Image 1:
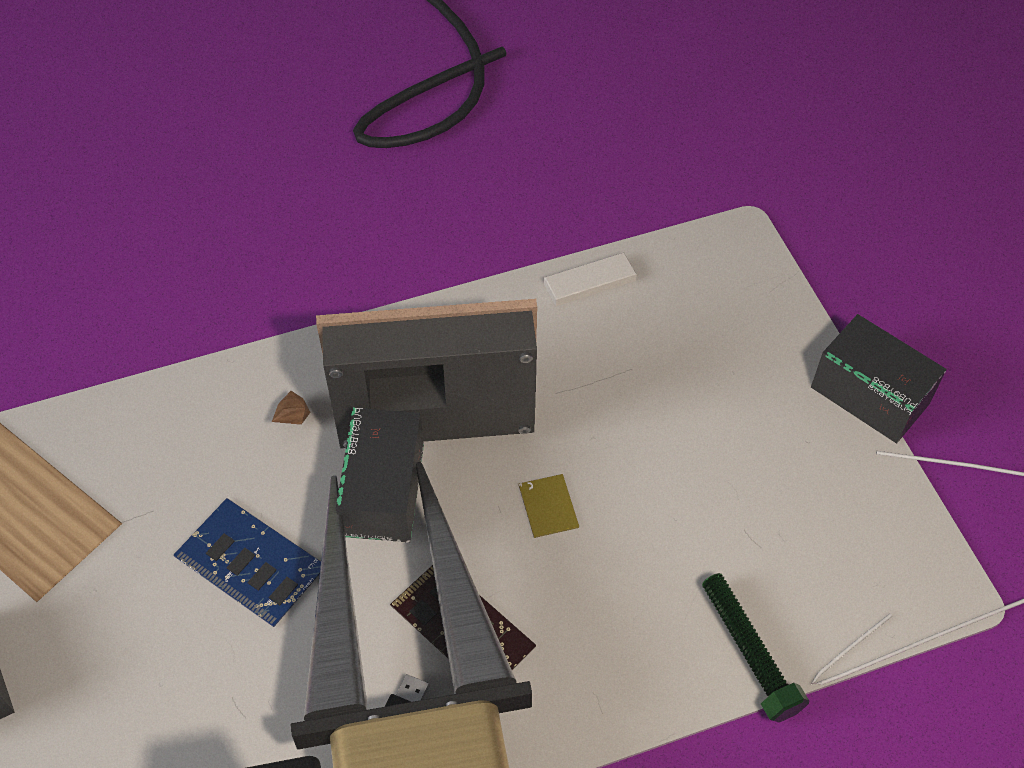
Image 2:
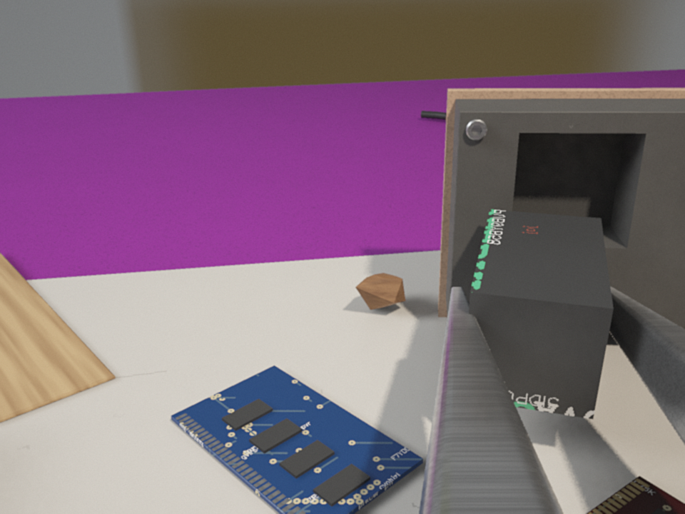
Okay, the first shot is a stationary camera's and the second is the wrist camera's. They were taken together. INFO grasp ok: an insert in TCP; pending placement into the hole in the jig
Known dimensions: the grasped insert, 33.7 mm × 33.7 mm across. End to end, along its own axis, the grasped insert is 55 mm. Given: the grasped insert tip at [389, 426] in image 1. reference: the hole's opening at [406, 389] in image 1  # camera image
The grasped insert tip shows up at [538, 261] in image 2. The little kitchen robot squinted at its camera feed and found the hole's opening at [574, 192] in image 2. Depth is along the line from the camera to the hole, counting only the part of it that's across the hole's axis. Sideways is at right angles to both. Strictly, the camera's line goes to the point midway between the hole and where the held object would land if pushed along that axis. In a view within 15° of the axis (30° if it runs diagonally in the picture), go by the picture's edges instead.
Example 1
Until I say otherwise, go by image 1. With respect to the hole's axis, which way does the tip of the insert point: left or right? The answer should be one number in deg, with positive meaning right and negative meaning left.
10
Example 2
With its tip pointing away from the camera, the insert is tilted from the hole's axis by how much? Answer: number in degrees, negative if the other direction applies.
-4
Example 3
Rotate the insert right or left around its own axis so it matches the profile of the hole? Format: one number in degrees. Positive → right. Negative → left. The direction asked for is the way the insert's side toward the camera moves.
0
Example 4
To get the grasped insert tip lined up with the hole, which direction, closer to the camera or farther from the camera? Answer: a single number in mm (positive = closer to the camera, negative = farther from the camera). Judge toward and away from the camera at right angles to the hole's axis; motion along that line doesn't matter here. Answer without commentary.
21.9
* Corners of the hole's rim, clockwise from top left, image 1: [363, 370], [443, 364], [446, 407], [370, 413]
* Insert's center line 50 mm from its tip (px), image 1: [375, 516]
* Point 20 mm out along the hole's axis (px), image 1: [408, 423]
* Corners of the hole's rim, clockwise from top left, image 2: [519, 132], [646, 133], [627, 248], [509, 245]
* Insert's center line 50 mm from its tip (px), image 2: [533, 346]
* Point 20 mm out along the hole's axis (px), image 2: [589, 212]
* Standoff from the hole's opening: 7.2 mm
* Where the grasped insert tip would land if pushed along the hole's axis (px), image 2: [535, 252]
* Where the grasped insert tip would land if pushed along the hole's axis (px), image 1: [388, 414]
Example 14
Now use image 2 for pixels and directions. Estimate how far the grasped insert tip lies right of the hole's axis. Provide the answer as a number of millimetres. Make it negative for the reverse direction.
-20.2
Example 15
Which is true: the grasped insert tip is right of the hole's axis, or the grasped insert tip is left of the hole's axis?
Left
